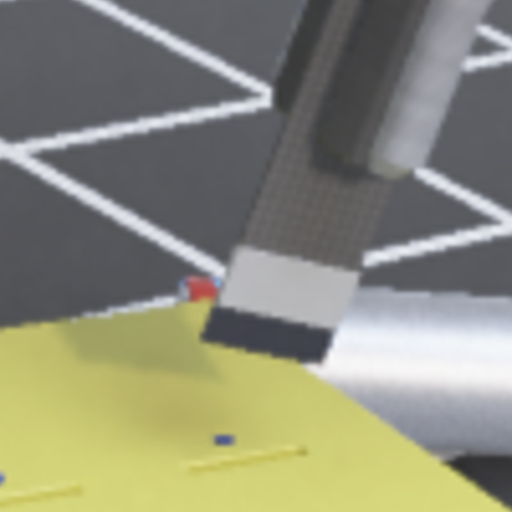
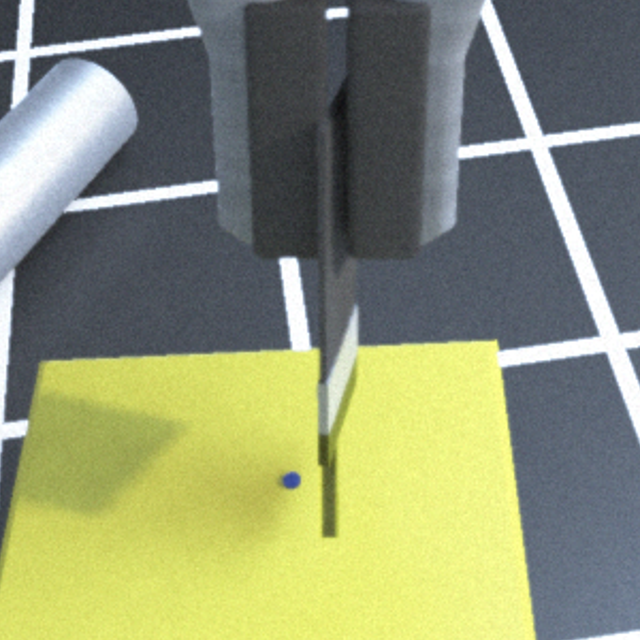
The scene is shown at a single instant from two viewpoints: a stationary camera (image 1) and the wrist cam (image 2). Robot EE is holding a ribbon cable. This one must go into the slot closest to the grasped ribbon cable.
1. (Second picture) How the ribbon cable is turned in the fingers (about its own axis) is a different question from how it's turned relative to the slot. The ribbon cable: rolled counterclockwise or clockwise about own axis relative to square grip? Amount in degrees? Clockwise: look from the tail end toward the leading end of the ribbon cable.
13° clockwise
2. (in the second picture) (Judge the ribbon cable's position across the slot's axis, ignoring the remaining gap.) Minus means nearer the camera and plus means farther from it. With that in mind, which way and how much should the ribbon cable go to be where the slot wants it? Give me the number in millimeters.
+1.4 mm
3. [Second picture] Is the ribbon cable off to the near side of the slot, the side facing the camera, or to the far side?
near
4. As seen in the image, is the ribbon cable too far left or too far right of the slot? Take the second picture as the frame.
Too far right
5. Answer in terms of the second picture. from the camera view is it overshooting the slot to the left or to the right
to the right
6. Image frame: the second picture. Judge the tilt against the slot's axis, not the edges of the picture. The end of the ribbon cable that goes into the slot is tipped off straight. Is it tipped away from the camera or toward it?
toward
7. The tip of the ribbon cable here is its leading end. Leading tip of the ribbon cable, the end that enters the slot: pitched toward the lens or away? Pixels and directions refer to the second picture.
Toward the lens
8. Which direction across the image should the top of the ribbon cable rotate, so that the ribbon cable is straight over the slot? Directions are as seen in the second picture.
Left
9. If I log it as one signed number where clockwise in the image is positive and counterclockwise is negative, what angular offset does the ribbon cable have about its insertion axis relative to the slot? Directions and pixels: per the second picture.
13°
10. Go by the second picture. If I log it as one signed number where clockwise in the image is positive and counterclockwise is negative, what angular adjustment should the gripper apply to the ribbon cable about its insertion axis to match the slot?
-13°
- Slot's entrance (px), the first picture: [246, 458]
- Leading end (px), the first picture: [261, 353]
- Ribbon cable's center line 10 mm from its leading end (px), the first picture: [298, 258]
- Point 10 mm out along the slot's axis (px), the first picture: [259, 363]
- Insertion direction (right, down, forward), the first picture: [-0.15, 0.91, 0.38]
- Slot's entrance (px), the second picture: [328, 480]
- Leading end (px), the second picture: [338, 422]
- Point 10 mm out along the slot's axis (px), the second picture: [321, 425]
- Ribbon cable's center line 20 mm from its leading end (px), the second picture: [338, 254]
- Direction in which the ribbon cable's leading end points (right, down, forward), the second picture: [0.00, 0.86, 0.52]
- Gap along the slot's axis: 12.1 mm
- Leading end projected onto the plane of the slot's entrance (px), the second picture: [345, 489]
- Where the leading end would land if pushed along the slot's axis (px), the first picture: [245, 468]
